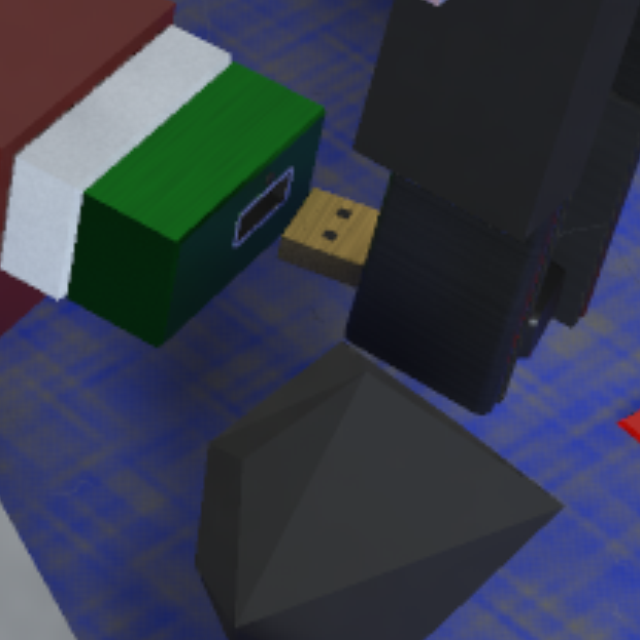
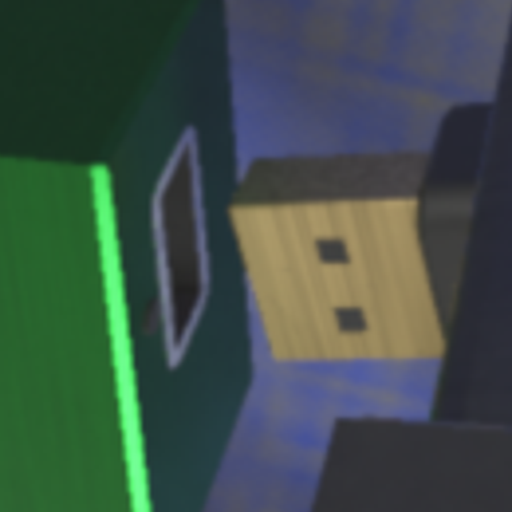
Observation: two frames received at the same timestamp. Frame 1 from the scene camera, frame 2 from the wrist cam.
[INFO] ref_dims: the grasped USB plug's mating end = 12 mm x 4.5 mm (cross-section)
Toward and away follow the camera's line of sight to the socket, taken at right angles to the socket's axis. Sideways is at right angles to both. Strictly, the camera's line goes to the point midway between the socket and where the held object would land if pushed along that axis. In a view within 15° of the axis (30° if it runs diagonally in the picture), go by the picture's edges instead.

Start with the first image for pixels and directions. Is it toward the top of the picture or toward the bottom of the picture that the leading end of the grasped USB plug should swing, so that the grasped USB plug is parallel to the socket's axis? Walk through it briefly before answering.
Leading end at [294, 222]
30 mm back along its center line: [505, 299]
If it were straight, that would be at [488, 323]
The difference has a component of 29.0 px toward the top of the picture
At about 7.53 px/mm, that's 29.0 / 7.53 = 3.9 mm
Its tail end leans asin(3.9 / 30) = 7° that way, so its leading end points toward the bottom of the picture
Final answer: Up

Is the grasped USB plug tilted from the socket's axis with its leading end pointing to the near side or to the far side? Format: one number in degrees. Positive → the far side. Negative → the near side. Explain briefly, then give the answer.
If it were straight, the grasped USB plug would be seen about 72° from end-on
It's seen about 79° from end-on
Its tail end leans 79 - 72 = 7° to the far side, so its leading end points to the near side
Final answer: -7
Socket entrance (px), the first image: [263, 207]
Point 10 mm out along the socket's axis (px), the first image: [325, 239]
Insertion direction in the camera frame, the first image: [-0.77, -0.44, 0.46]
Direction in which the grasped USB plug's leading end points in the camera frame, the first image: [-0.87, -0.34, 0.35]
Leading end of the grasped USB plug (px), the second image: [261, 259]
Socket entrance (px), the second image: [181, 247]
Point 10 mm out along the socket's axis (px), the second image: [342, 264]
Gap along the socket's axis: 5.1 mm
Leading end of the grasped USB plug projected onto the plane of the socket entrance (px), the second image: [180, 250]
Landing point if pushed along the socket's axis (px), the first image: [263, 206]
